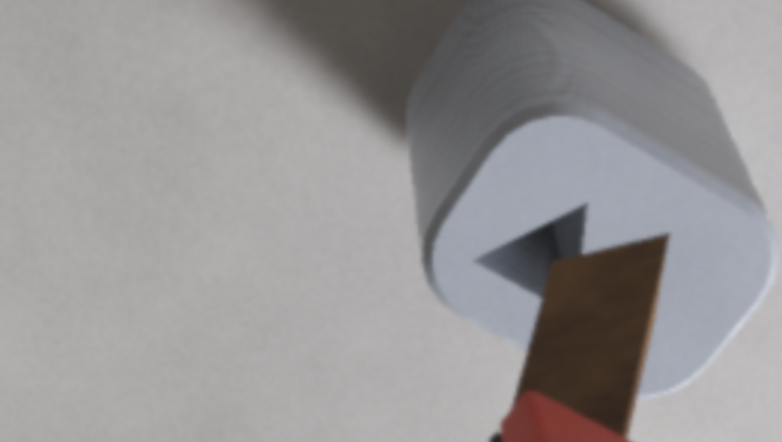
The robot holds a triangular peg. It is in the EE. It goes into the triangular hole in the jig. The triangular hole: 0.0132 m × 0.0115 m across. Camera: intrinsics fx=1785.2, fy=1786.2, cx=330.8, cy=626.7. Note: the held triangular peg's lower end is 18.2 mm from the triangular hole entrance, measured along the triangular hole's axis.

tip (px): [625, 273]
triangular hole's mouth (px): [545, 260]
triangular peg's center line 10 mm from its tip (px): [605, 351]
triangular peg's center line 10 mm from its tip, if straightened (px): [641, 326]
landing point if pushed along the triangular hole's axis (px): [599, 188]

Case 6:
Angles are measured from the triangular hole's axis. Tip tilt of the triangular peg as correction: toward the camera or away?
As correction, the tip should be tilted 12° away from the camera.

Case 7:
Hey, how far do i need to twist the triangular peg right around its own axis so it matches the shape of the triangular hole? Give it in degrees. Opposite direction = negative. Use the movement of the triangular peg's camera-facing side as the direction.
0

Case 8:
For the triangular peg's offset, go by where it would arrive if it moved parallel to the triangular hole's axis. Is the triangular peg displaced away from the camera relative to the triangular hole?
No

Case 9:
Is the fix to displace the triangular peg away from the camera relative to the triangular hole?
Yes

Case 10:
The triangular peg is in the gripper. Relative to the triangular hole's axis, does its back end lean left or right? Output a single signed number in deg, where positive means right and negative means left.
-21

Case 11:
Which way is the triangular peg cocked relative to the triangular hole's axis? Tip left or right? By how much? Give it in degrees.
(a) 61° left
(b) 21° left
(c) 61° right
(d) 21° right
d

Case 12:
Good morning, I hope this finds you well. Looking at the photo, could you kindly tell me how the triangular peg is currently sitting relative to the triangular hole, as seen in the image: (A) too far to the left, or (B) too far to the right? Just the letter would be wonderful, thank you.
B

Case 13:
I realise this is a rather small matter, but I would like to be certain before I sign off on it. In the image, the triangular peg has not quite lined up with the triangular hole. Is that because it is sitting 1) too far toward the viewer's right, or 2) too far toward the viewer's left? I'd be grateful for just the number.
1
